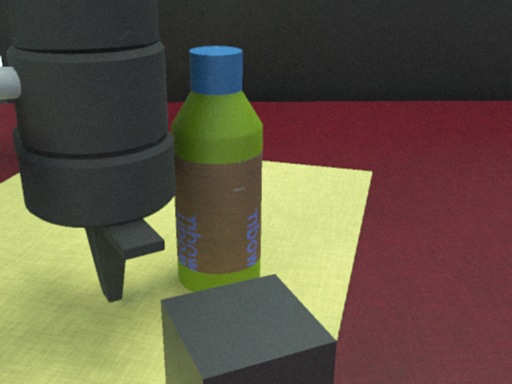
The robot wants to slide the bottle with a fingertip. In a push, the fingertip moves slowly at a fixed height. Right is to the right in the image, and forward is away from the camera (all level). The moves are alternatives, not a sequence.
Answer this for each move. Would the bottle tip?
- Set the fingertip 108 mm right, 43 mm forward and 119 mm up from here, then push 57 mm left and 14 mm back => Yes
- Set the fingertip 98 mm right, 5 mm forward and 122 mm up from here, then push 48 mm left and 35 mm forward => Yes
